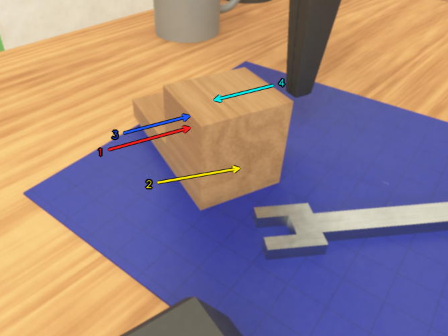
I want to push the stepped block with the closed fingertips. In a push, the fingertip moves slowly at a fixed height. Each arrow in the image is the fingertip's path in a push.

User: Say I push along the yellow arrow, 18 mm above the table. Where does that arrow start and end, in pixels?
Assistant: From (158, 182) to (238, 168)

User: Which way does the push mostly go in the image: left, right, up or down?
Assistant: right

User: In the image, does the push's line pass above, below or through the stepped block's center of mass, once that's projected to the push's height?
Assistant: Below it

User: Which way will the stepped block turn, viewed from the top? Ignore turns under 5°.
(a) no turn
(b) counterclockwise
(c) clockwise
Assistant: b
